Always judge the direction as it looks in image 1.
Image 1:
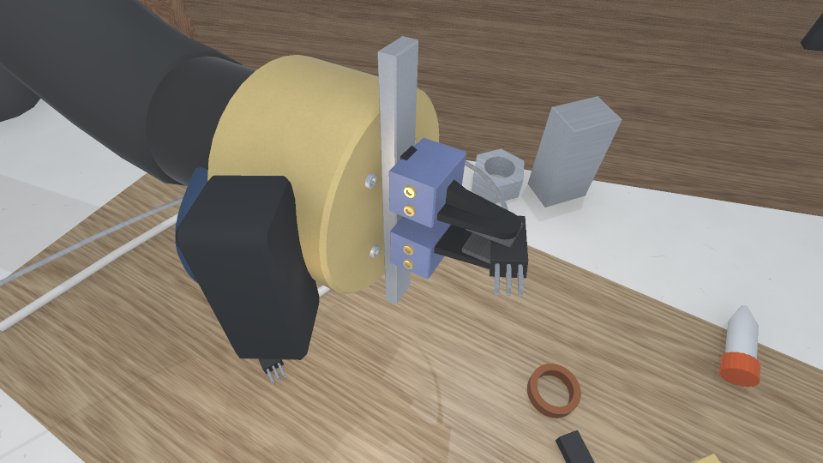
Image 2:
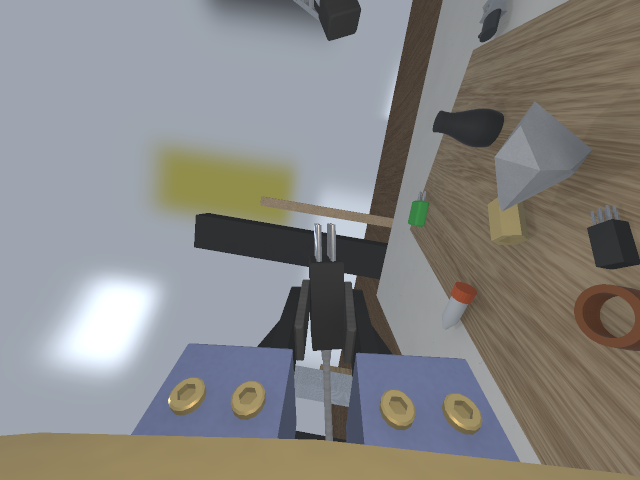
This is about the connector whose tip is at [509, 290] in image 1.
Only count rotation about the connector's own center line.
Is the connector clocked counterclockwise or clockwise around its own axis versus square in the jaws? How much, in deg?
Counterclockwise, 7 deg
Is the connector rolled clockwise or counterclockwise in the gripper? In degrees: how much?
Counterclockwise, 7 deg
